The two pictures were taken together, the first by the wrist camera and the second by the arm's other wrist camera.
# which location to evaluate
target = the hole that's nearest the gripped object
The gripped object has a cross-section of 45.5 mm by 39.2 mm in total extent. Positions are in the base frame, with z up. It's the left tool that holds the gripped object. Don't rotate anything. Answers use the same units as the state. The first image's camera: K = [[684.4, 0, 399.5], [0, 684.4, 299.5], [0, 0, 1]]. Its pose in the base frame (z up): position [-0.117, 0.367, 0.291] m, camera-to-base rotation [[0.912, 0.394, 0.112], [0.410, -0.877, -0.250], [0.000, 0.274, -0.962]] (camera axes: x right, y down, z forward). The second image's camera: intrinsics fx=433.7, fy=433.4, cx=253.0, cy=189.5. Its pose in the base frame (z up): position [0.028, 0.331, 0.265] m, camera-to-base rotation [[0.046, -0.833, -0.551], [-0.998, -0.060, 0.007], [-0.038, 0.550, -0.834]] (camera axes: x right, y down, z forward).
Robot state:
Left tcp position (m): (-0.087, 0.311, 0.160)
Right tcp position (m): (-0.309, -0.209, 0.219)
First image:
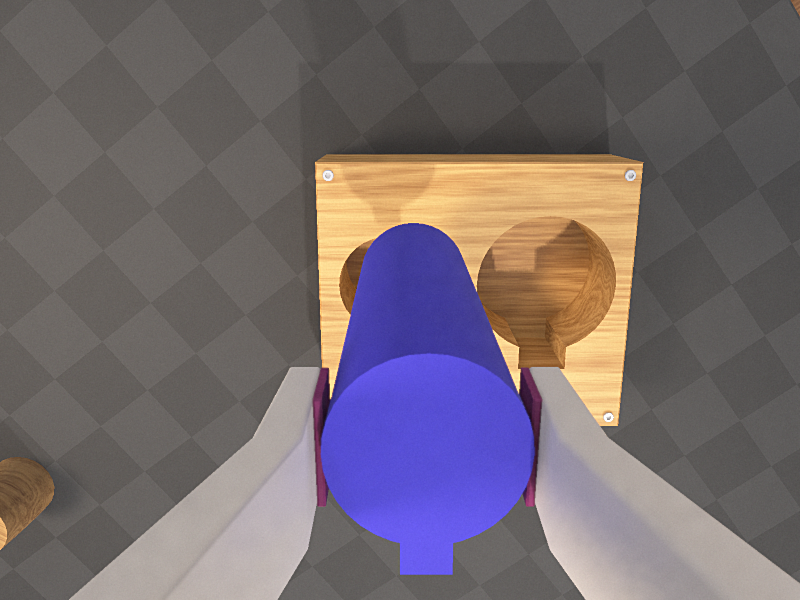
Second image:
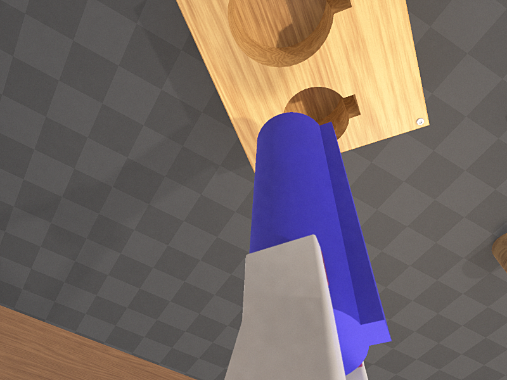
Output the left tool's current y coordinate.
0.311

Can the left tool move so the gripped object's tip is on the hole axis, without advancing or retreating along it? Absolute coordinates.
(-0.090, 0.292, 0.160)

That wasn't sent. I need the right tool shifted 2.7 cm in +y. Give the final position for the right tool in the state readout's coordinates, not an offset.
(-0.309, -0.182, 0.219)
